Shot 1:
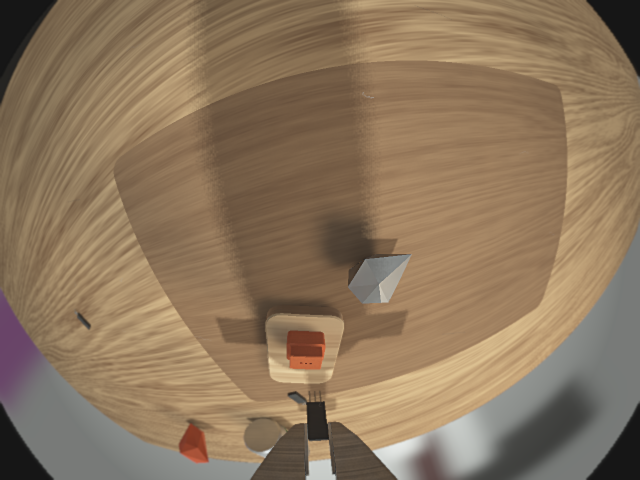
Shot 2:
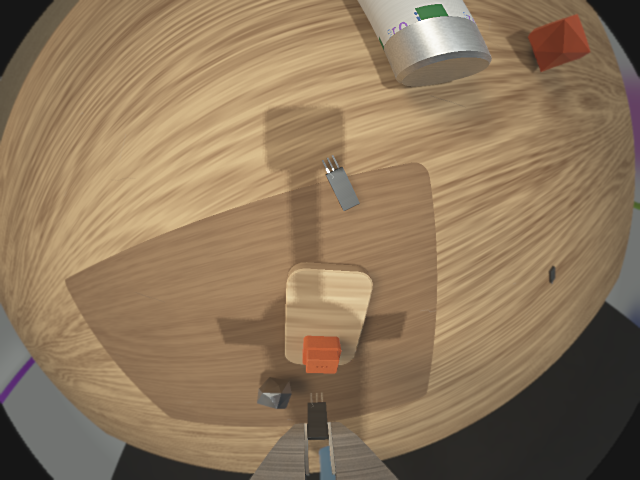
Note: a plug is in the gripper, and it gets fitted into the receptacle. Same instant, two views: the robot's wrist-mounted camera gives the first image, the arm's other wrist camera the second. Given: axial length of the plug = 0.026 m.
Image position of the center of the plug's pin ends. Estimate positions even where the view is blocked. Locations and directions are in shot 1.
[314, 391]
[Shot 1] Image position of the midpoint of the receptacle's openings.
[305, 363]
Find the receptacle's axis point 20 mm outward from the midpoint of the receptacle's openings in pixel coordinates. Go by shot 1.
[306, 395]
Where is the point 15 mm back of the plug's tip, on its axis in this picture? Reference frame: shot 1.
[316, 418]
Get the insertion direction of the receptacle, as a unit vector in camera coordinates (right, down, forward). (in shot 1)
[-0.06, -0.38, 0.92]
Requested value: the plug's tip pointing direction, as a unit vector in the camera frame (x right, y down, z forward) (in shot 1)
[-0.08, -0.43, 0.90]
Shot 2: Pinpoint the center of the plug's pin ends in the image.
[316, 393]
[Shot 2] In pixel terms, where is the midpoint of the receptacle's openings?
[322, 367]
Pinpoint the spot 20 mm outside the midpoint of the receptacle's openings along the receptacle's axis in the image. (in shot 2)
[324, 397]
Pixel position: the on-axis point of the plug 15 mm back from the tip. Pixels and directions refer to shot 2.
[317, 418]
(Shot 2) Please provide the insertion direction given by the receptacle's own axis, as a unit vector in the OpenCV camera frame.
[-0.05, -0.33, 0.94]
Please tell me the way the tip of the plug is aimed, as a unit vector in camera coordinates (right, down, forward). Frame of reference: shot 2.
[-0.03, -0.27, 0.96]
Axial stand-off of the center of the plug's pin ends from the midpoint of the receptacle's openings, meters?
0.0177 m
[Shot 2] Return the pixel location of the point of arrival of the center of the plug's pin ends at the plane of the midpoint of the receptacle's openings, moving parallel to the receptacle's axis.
[315, 367]
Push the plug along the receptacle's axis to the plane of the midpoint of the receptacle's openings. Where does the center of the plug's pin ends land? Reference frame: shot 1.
[313, 363]
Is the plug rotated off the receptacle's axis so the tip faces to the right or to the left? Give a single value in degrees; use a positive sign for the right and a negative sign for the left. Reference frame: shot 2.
0.7
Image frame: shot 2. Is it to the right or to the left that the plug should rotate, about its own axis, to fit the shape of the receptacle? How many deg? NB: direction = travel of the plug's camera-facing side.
Can't tell exactly from this view: somewhere between 11.0° left and 27.0° right. I'd look again from closer, or from another side.
